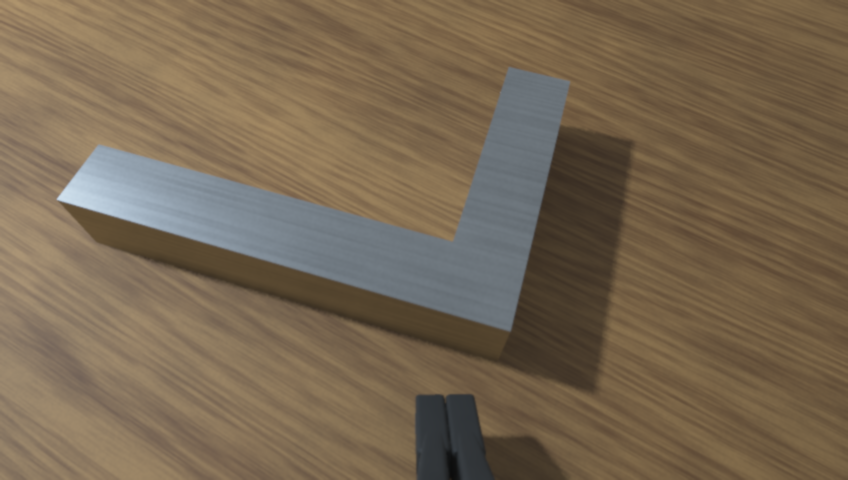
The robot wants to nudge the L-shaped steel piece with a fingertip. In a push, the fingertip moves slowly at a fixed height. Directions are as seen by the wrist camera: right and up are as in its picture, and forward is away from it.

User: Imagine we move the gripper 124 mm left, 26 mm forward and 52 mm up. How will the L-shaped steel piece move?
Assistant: It slides along with almost no turn.

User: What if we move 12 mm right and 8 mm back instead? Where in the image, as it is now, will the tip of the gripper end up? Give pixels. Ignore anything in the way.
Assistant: (497, 421)

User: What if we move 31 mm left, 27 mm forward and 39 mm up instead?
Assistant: (335, 252)

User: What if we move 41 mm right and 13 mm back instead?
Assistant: (628, 429)
